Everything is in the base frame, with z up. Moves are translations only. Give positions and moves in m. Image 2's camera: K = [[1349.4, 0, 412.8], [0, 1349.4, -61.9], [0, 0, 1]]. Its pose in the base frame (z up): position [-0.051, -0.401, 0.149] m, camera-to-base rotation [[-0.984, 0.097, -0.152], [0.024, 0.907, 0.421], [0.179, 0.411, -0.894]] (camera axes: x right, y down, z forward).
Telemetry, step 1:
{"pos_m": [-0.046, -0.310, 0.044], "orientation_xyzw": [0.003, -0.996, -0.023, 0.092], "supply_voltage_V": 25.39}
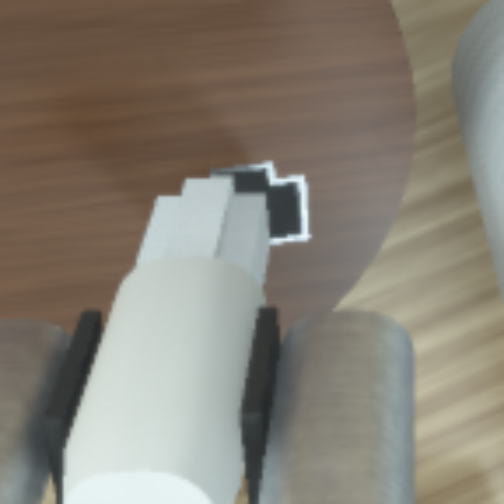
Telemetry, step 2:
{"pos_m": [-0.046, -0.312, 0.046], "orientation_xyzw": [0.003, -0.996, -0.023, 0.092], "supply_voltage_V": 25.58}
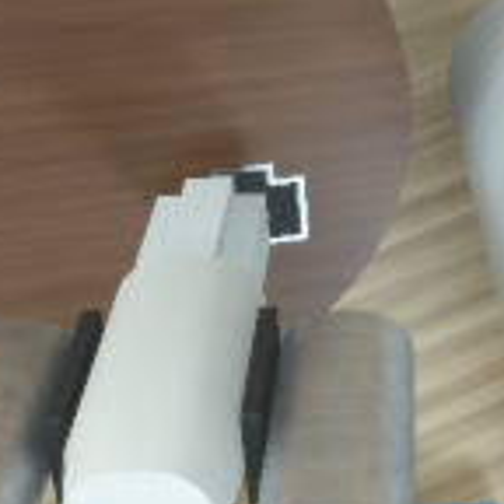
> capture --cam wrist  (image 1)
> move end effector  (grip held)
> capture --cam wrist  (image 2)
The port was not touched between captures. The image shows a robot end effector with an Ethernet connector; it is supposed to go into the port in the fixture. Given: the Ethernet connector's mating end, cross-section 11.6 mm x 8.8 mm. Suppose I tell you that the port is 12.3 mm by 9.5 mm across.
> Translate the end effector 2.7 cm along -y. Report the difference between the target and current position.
[0.000, -0.027, 0.000]
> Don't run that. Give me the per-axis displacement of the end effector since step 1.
[0.000, -0.002, 0.002]
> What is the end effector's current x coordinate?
-0.046 m
